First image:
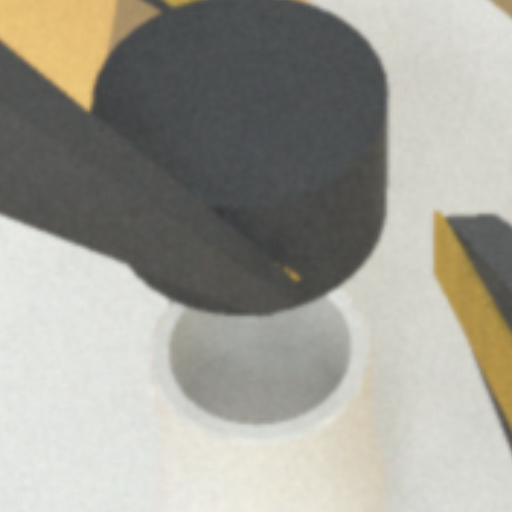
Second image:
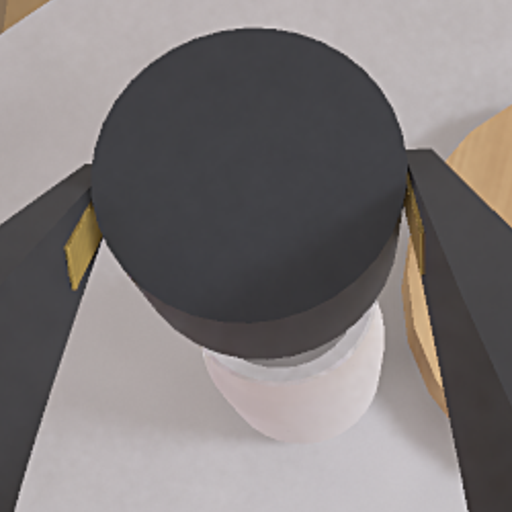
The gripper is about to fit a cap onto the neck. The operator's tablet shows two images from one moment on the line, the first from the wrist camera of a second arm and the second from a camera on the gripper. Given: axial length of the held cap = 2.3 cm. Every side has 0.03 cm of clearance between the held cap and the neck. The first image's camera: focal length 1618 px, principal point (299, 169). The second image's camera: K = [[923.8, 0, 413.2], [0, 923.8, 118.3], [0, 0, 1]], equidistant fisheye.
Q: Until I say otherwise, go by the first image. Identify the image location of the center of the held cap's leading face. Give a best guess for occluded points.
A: (248, 206)
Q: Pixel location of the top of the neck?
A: (260, 346)
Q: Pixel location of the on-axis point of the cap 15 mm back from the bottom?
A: (242, 134)
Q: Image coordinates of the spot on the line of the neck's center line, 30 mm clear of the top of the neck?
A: (250, 225)
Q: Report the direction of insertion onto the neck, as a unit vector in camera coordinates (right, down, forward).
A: [0.03, 0.67, 0.74]
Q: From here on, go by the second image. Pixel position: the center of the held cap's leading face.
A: (262, 226)
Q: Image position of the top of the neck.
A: (279, 288)
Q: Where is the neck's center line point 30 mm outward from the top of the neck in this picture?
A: (264, 236)
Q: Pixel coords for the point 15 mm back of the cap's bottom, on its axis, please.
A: (252, 189)
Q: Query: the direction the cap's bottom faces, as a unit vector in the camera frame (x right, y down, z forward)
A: [-0.06, 0.44, 0.90]
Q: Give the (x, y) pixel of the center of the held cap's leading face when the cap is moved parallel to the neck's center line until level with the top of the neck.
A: (279, 288)
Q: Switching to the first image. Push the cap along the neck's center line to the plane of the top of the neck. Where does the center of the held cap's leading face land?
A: (260, 347)
